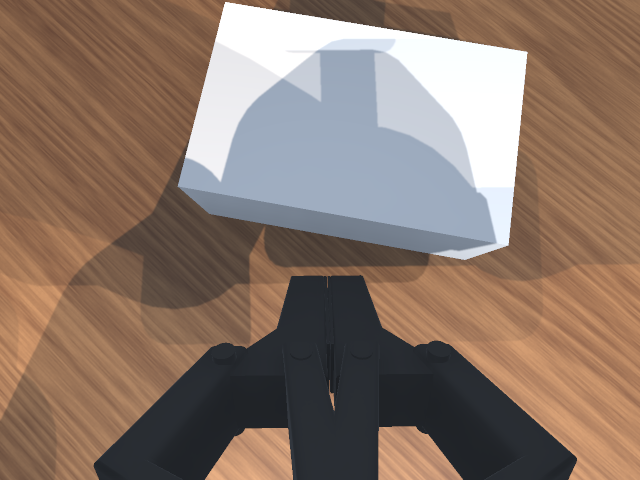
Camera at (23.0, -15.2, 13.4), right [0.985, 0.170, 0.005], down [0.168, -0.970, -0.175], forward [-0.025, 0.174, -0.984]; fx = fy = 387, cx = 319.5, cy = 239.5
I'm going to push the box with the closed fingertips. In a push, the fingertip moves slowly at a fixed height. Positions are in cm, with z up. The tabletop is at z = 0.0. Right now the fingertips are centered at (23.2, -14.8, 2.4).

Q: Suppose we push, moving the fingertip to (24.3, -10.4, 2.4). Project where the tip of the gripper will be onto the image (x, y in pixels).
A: (387, 156)

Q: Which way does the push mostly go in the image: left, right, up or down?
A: up

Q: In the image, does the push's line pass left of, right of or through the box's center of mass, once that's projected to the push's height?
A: Right of it

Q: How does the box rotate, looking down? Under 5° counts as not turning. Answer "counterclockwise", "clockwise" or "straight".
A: counterclockwise
